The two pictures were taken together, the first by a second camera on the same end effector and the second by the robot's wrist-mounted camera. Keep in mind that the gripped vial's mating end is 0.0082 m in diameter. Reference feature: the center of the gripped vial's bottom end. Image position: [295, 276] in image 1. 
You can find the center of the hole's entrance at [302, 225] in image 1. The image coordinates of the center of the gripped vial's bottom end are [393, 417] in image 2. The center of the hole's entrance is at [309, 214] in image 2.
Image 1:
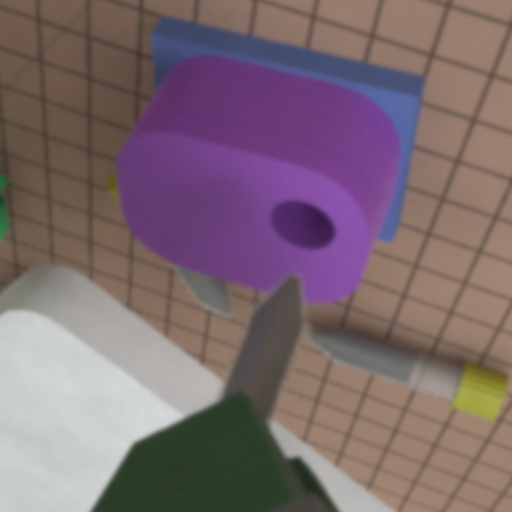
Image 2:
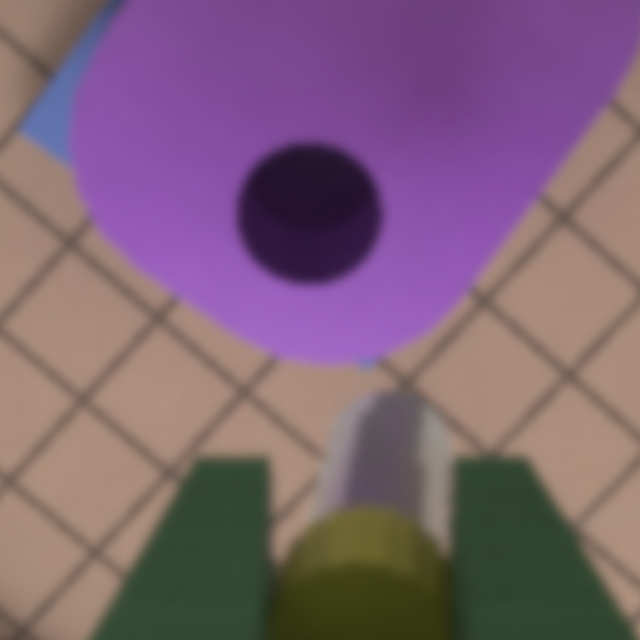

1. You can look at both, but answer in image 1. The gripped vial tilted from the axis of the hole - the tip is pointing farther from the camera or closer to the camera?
Closer
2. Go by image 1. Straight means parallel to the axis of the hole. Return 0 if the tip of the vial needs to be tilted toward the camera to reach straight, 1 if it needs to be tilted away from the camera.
1
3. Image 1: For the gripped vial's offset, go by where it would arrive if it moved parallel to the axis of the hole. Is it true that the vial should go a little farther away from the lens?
Yes
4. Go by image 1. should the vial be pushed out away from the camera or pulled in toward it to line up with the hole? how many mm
pushed out away from the camera, 11.5 mm
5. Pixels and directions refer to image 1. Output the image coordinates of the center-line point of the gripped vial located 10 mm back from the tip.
[274, 331]
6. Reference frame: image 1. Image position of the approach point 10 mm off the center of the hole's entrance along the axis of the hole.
[282, 269]
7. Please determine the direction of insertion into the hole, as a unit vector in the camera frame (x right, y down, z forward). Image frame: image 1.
[0.36, -0.75, 0.55]
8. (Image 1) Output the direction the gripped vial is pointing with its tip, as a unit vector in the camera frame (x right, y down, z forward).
[0.33, -0.79, 0.51]
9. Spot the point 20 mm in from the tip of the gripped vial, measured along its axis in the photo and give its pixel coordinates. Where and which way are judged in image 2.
[379, 510]
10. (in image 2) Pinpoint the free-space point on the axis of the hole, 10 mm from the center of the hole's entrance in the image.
[307, 245]
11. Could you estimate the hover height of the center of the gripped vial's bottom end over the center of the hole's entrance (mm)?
19.0
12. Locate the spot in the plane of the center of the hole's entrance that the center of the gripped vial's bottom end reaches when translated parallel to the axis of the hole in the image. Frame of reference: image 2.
[389, 342]
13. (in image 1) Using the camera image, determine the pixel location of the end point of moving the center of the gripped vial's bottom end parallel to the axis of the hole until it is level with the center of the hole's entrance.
[334, 186]
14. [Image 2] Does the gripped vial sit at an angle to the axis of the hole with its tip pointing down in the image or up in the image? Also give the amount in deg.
1 degree down
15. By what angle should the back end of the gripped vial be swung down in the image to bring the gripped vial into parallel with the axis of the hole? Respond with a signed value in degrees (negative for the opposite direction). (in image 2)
1
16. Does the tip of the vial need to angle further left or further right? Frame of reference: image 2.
Further left
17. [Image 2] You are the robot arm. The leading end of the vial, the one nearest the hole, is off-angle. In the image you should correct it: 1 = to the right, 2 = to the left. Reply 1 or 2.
2
